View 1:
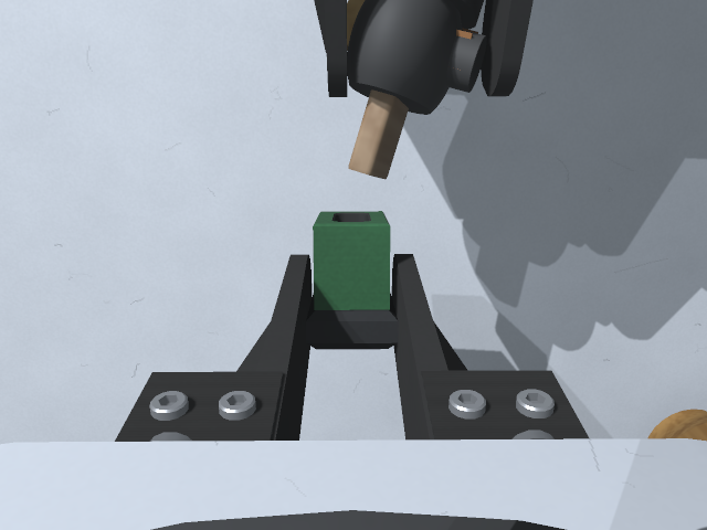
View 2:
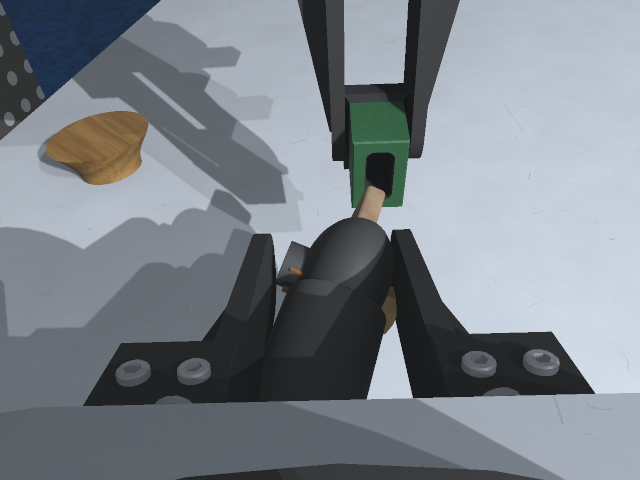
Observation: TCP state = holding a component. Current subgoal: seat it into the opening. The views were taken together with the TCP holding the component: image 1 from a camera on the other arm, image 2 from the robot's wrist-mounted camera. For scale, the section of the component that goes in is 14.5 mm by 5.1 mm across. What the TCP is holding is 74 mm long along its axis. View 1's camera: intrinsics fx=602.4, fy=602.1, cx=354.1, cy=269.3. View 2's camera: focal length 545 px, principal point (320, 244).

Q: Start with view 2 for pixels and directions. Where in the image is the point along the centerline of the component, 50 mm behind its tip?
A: (309, 383)
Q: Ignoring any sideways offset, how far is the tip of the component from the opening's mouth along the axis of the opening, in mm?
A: 8.4 mm
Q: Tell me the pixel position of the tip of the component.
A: (368, 205)
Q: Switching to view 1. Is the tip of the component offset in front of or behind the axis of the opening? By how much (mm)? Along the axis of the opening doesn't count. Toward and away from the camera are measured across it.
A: Behind, 1.6 mm
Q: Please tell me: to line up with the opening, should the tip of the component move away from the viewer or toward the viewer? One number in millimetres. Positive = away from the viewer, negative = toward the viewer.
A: -1.6
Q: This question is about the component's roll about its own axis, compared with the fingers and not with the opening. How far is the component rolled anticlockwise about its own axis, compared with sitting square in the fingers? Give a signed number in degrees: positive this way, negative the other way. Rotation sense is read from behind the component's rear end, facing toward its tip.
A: -17
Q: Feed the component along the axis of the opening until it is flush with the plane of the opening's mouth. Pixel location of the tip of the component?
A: (368, 216)
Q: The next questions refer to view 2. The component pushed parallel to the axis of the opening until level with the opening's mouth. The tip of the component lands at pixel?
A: (366, 182)
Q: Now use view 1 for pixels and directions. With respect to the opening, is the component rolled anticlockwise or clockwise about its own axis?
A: Clockwise
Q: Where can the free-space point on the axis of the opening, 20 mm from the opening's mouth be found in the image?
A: (351, 114)
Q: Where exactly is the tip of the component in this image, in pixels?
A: (368, 174)
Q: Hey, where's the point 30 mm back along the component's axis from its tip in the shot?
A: (414, 23)
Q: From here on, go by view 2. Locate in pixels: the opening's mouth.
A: (379, 177)
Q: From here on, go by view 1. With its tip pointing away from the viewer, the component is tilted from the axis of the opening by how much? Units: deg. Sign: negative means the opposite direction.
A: -1
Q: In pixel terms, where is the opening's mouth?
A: (351, 216)
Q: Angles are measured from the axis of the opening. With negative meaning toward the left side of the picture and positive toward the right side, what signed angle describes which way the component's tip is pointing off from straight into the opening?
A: -17°
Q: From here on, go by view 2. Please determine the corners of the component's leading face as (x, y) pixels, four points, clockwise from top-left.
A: (367, 184), (386, 191), (368, 224), (351, 217)
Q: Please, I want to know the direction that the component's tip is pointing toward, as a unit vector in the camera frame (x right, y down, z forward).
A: [0.28, -0.75, 0.59]
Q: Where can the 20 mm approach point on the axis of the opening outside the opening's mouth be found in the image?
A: (385, 235)
